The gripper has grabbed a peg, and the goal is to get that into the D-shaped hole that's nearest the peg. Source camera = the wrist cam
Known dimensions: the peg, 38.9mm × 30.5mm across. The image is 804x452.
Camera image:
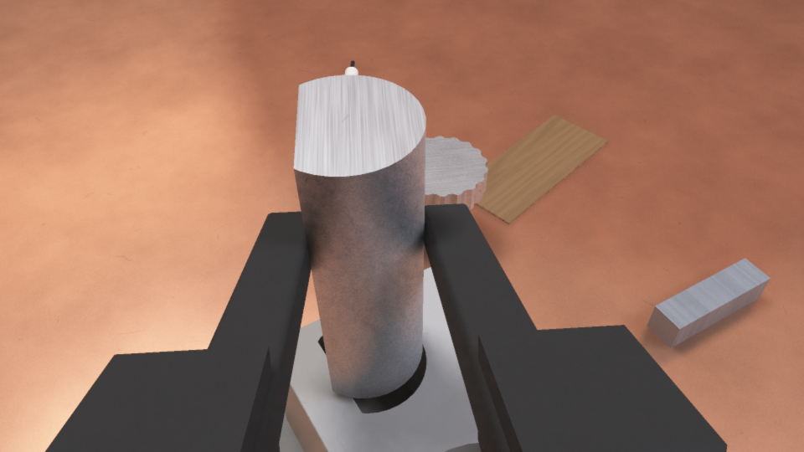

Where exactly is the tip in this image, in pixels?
(365, 346)

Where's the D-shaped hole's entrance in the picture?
(368, 360)

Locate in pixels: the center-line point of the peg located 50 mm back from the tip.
(355, 248)

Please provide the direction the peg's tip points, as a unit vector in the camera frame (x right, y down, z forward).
[0.01, 0.69, 0.72]

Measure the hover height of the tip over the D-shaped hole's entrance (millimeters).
2 mm

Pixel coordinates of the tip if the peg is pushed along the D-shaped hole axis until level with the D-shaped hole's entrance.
(365, 350)

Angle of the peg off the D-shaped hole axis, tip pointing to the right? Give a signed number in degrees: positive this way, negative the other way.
+0.5

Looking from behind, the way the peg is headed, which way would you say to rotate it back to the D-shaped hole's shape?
Counterclockwise.

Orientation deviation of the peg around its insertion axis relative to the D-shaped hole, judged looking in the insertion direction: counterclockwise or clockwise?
clockwise

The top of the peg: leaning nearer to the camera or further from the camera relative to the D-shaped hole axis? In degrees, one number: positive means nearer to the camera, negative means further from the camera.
+1.2

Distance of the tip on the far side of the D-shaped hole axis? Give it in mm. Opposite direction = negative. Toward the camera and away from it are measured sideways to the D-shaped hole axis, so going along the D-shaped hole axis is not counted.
+4

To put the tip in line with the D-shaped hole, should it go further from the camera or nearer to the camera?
Nearer

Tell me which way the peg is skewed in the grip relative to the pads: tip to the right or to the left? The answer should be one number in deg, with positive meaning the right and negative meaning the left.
+0.9
